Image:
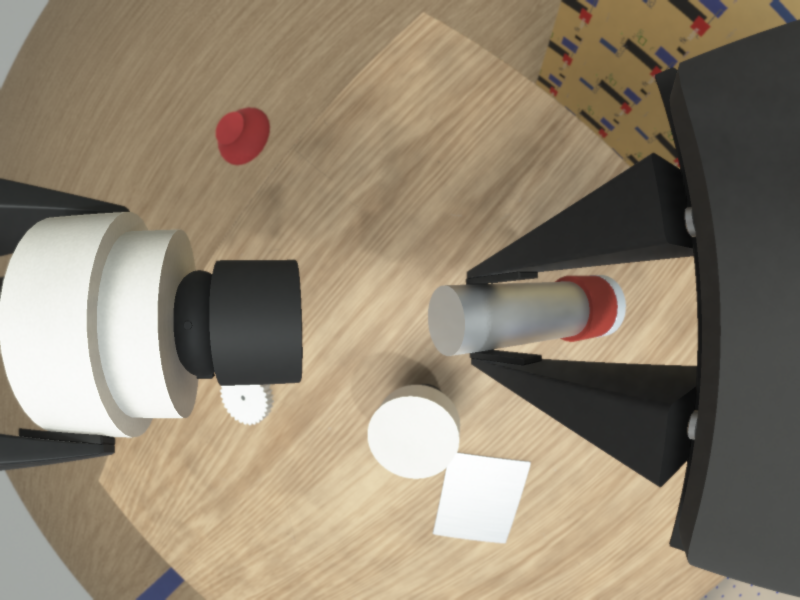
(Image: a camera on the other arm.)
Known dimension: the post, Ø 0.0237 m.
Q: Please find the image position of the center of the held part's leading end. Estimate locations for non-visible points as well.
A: (296, 321)

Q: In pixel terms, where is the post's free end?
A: (444, 320)

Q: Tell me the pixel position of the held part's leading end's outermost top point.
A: (295, 260)

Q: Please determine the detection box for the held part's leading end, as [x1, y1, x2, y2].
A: [292, 259, 302, 382]

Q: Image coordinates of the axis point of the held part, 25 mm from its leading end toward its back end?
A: (203, 323)

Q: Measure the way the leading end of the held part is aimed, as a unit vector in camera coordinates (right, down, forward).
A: [0.94, -0.02, 0.35]

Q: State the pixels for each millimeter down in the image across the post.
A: 3.0

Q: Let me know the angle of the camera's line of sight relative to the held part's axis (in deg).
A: 86

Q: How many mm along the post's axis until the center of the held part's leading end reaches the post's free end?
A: 49.9 mm

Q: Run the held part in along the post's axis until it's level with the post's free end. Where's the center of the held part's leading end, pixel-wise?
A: (458, 310)

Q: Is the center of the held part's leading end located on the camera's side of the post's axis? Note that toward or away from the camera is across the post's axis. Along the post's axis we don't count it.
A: yes

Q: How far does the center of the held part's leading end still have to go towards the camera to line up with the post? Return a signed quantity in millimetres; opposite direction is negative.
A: -8.7

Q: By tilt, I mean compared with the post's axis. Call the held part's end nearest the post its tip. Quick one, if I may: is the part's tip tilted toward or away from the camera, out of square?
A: Toward

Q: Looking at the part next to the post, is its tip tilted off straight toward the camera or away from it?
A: Its tip is tilted off toward the camera.

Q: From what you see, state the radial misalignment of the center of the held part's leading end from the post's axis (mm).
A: 9.2
